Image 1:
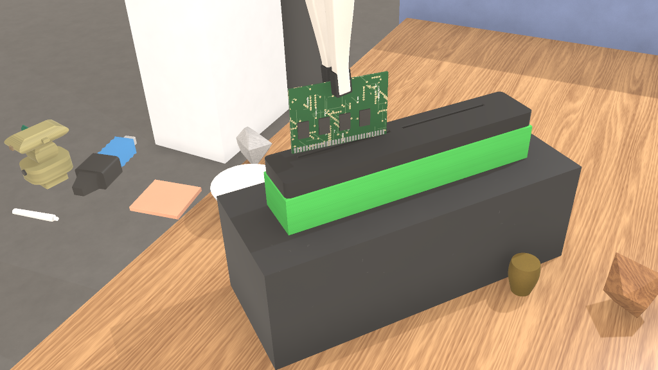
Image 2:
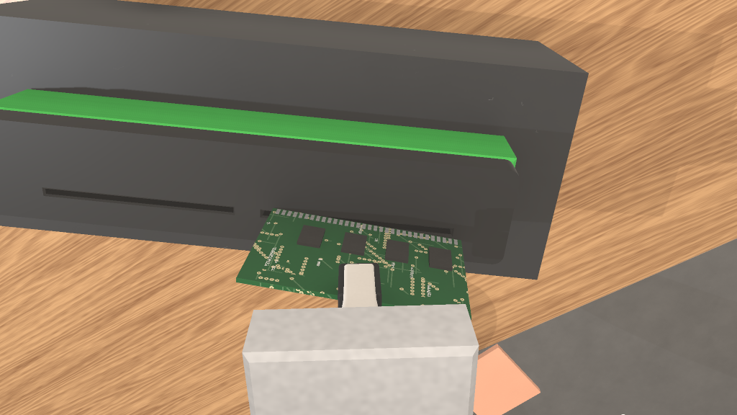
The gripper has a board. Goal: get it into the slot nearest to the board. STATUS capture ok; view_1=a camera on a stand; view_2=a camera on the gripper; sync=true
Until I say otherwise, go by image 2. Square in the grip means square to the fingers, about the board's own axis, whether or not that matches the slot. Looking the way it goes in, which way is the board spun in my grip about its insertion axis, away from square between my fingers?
Clockwise

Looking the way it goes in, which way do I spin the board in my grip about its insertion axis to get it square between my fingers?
Counterclockwise

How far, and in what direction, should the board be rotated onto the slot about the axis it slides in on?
3.7 degrees counterclockwise

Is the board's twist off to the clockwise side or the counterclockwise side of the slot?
clockwise

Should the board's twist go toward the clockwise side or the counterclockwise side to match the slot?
counterclockwise

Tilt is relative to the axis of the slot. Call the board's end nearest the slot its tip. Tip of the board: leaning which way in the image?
Right

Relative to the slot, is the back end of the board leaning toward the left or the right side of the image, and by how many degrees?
Toward the left side, 1.7 degrees

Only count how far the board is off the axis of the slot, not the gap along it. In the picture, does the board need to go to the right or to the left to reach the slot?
It needs to go to the left.

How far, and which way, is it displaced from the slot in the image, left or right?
4 mm right

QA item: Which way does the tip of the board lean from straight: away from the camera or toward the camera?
The tip leans 2.1° toward the camera.

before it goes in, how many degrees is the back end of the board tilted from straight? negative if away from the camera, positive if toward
-2.1°

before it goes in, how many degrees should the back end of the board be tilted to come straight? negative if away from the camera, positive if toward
+2.1°
